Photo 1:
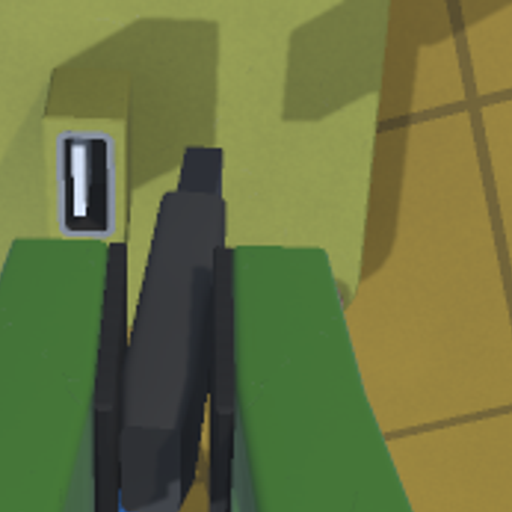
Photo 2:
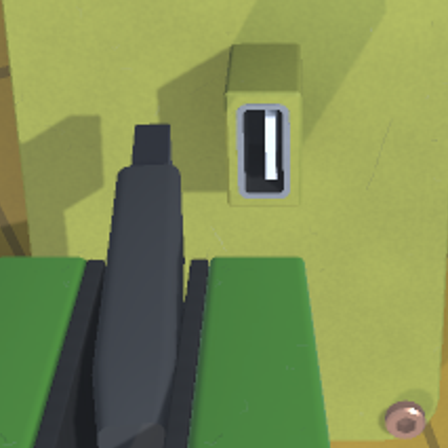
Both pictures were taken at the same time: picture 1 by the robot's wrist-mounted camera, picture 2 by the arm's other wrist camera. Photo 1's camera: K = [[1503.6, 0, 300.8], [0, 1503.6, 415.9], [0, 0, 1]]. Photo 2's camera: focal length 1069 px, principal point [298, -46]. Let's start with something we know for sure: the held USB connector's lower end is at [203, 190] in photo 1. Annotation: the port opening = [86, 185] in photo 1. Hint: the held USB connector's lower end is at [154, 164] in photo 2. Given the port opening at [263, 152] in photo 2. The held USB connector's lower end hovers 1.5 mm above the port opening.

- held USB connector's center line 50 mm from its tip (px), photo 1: [152, 463]
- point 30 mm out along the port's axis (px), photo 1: [67, 325]
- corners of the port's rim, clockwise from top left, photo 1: [63, 137], [106, 139], [108, 231], [65, 230]
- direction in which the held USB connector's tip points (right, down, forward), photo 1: [0.05, -0.64, 0.77]
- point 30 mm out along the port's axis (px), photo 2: [255, 307]
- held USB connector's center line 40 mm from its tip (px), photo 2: [140, 382]
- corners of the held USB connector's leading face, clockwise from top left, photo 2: [134, 123], [170, 122], [174, 203], [139, 205]
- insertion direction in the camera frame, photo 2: [0.00, -0.37, 0.93]
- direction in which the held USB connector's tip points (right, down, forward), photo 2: [-0.09, -0.33, 0.94]
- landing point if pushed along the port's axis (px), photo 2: [156, 157]
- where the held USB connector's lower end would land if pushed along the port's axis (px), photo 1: [203, 184]

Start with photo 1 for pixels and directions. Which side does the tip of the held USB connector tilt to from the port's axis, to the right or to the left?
right

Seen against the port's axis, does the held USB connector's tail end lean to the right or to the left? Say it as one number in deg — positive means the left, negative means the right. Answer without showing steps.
5.2

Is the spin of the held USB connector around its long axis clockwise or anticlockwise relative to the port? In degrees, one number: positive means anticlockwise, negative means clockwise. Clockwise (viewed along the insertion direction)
0.0

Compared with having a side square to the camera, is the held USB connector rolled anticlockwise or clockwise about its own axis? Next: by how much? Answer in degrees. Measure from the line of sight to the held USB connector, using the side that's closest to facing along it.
anticlockwise, 7.6°

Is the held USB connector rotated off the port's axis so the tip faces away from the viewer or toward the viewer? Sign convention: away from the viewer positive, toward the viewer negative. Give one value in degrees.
-2.5

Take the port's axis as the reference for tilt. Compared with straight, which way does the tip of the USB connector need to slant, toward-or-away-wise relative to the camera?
Away from the camera
